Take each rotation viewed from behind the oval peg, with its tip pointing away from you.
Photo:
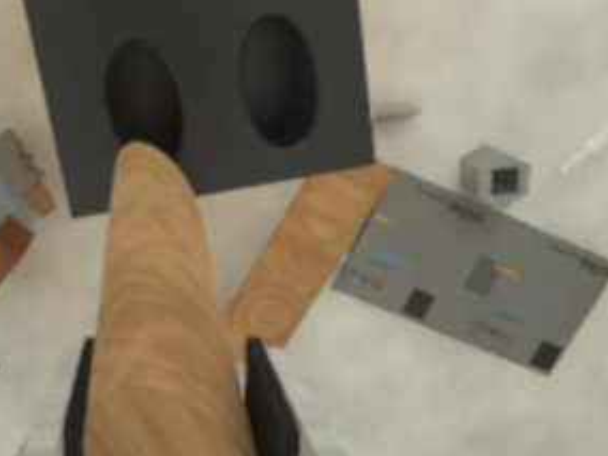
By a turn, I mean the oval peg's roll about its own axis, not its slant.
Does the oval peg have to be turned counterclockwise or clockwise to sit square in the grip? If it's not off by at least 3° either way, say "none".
clockwise
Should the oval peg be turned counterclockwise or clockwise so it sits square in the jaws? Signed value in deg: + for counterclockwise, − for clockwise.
-28
